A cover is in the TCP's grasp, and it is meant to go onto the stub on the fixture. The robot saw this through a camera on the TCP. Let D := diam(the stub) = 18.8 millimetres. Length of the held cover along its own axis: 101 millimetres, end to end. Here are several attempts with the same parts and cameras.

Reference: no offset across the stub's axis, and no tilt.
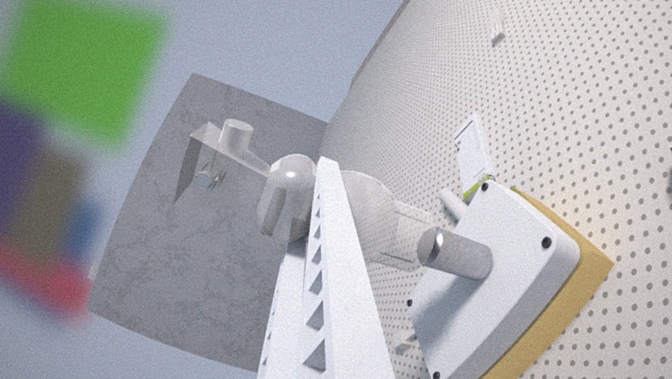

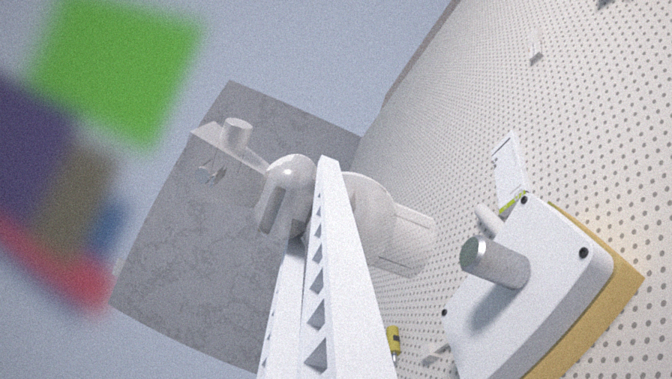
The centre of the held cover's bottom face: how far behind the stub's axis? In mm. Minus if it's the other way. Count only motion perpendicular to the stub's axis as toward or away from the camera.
-1.9
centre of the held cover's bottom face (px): (419, 248)

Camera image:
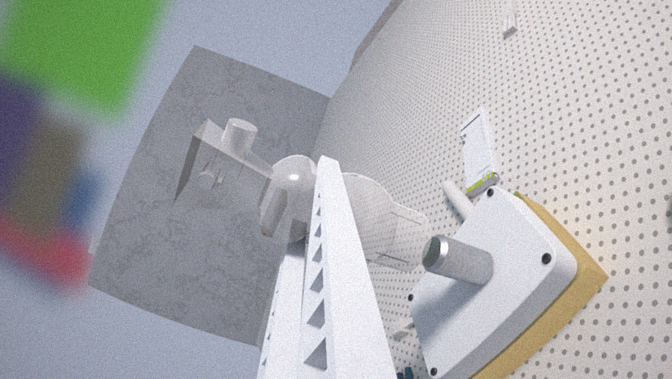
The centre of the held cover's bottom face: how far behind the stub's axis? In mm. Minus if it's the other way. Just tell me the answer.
1.9
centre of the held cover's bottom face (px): (412, 242)

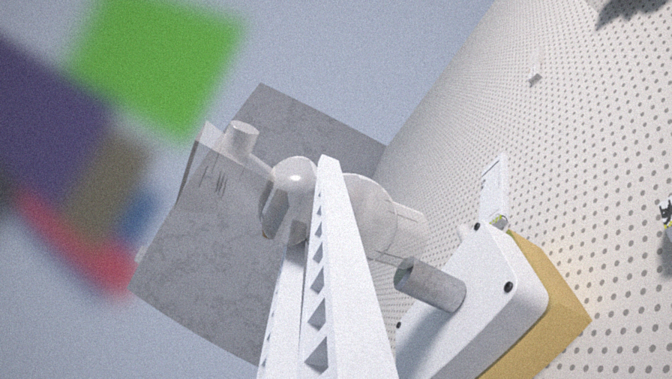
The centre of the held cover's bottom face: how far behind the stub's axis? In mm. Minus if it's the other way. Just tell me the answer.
-8.5
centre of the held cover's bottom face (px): (408, 239)

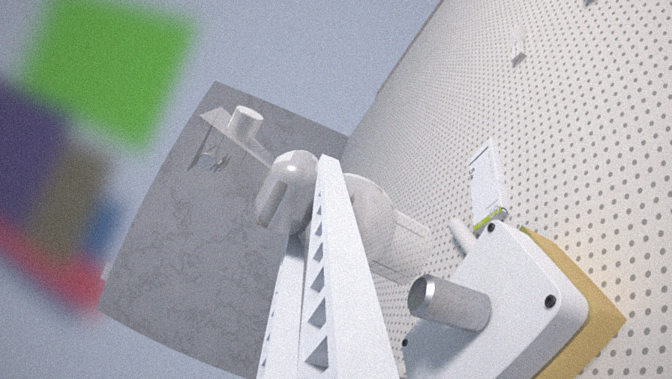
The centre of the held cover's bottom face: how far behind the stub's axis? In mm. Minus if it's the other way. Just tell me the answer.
9.7
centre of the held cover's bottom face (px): (412, 255)

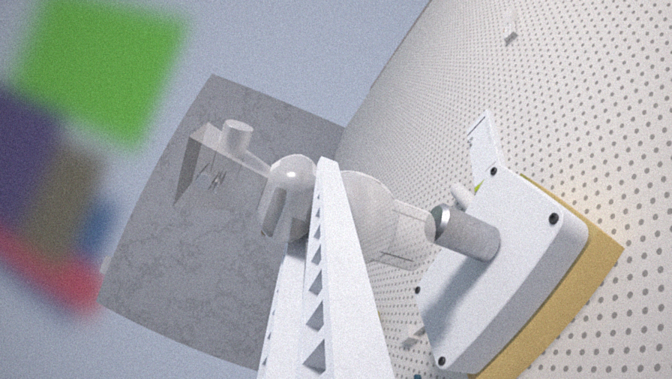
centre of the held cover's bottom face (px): (416, 240)
